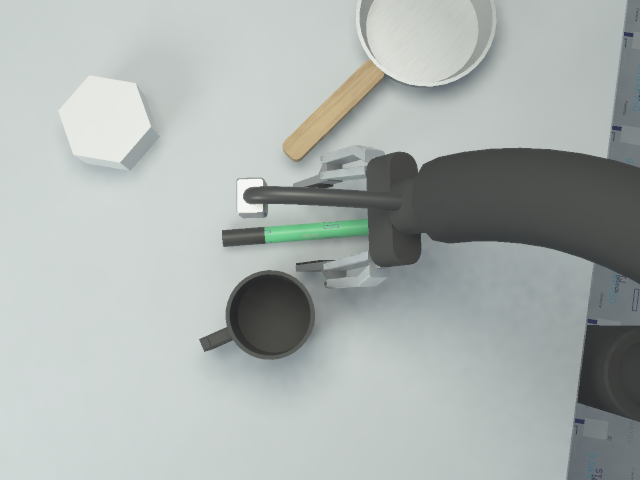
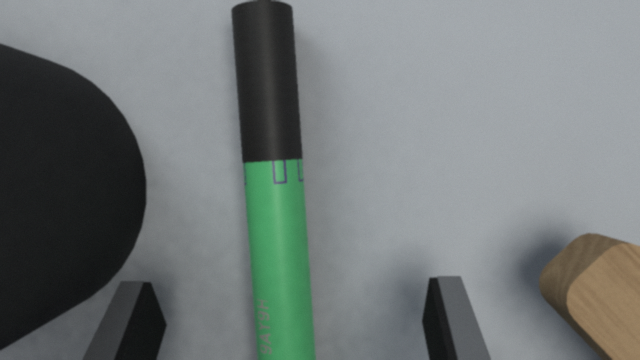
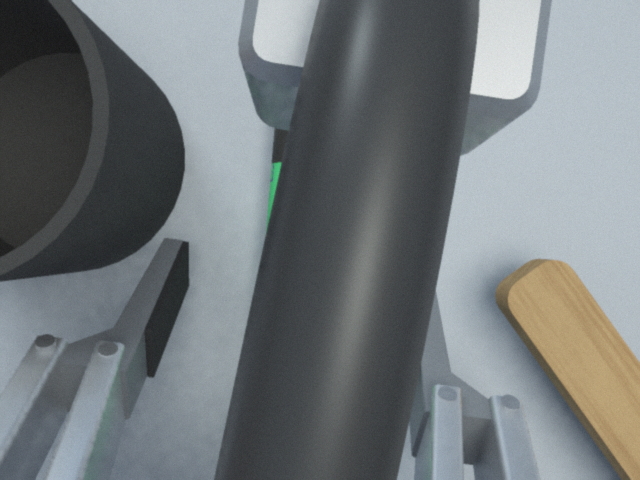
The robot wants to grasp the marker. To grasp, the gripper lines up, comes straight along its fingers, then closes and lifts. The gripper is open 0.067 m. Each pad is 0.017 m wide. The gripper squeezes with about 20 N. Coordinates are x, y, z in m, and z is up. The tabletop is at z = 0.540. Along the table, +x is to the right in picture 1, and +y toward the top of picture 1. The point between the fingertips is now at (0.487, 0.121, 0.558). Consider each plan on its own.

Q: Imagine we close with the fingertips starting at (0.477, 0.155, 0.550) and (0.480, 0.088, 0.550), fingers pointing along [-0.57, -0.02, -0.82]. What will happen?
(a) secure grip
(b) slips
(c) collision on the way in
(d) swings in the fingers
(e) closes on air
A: a

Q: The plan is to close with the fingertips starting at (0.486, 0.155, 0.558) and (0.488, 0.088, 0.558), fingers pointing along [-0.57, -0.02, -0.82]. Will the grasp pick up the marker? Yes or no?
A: No

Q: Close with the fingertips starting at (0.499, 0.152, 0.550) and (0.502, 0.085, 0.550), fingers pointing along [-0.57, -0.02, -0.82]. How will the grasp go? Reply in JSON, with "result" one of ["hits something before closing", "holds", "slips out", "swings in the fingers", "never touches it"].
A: {"result": "holds"}
